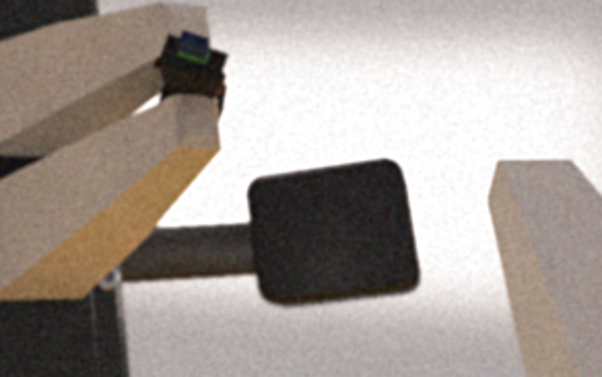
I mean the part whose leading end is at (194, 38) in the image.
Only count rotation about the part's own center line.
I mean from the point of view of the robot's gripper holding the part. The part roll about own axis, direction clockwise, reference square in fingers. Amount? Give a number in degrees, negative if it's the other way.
-25

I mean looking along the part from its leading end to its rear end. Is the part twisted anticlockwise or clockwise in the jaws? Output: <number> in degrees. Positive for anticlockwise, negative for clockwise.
-25
